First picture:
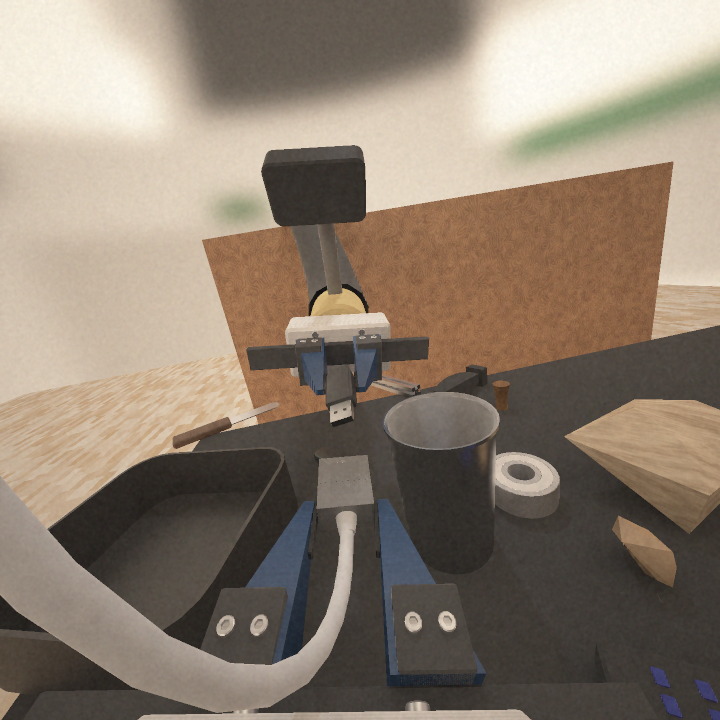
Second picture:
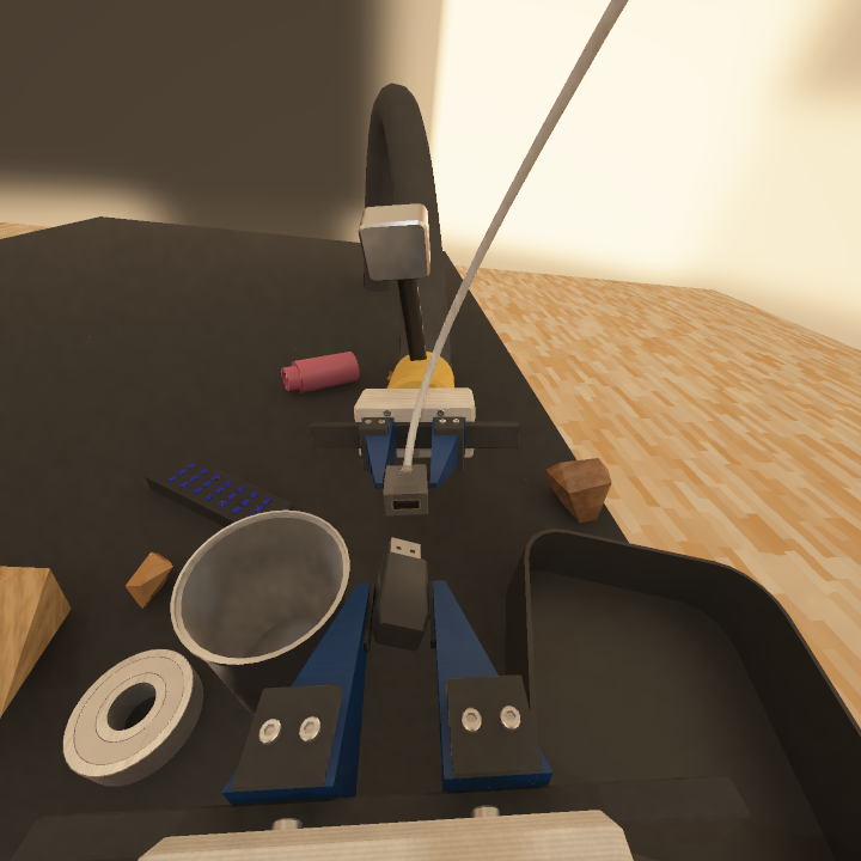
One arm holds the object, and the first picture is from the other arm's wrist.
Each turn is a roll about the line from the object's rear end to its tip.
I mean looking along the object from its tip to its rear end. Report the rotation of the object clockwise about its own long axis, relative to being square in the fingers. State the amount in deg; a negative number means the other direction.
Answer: -19.2

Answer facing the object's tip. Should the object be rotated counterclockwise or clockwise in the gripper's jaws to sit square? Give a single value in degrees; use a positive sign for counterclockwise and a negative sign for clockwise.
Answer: -19.2
